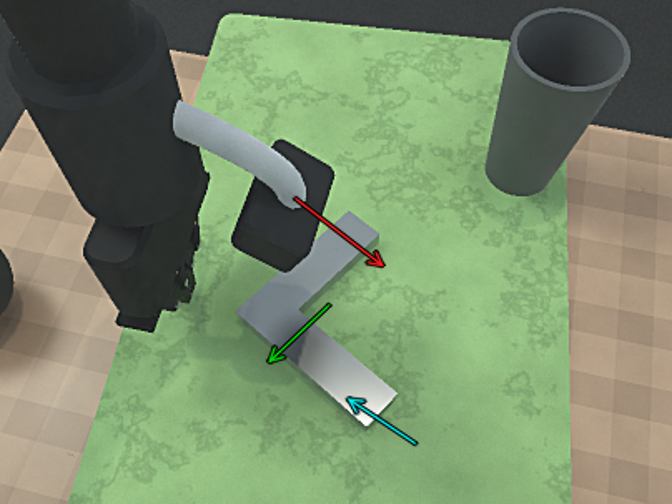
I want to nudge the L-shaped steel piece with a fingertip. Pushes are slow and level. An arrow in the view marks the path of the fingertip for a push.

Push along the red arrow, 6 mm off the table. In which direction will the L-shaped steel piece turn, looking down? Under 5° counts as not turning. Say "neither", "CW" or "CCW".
CW
